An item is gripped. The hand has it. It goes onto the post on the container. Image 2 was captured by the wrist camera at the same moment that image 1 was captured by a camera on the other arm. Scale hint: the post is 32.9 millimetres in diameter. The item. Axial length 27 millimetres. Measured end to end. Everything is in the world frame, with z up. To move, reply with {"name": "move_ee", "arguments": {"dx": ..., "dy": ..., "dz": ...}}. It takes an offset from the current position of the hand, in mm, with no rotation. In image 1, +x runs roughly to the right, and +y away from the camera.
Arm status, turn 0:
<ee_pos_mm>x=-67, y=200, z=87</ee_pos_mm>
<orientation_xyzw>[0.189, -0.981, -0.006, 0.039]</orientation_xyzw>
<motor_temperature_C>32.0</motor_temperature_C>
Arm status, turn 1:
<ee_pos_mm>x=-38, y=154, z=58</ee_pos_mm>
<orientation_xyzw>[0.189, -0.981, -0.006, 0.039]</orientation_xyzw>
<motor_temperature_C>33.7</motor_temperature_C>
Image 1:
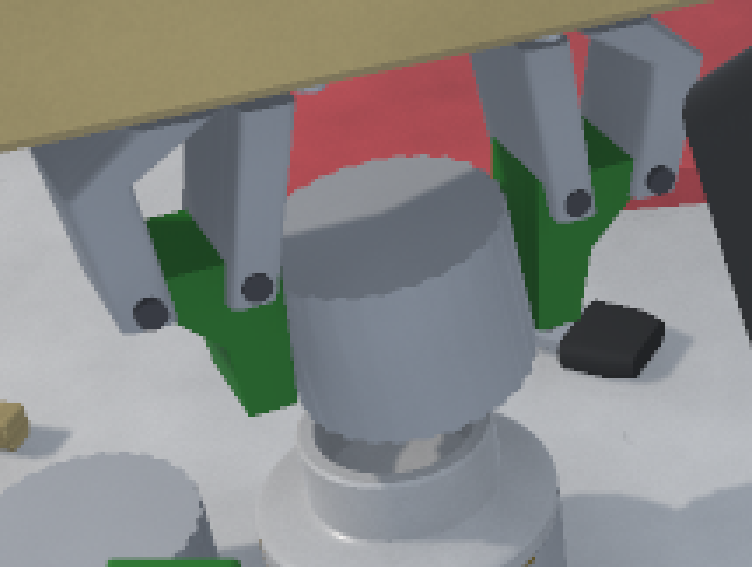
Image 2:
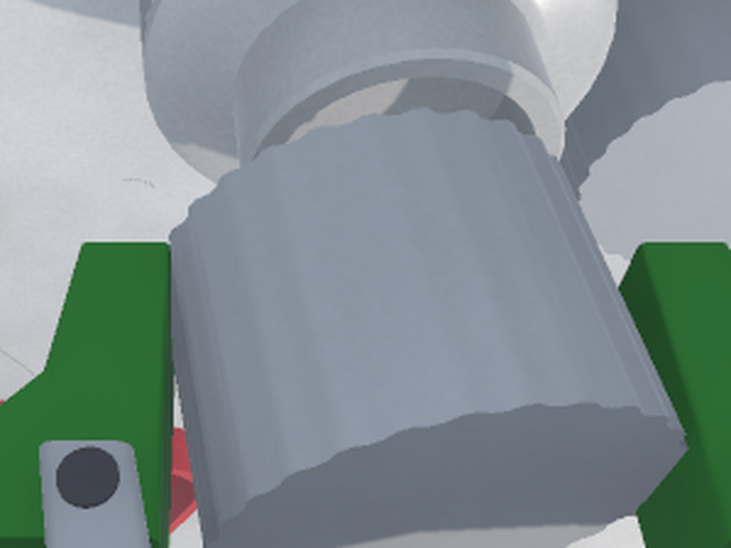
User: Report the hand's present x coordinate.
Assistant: -38
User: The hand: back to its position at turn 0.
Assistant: {"name": "move_ee", "arguments": {"dx": -29, "dy": 46, "dz": 29}}
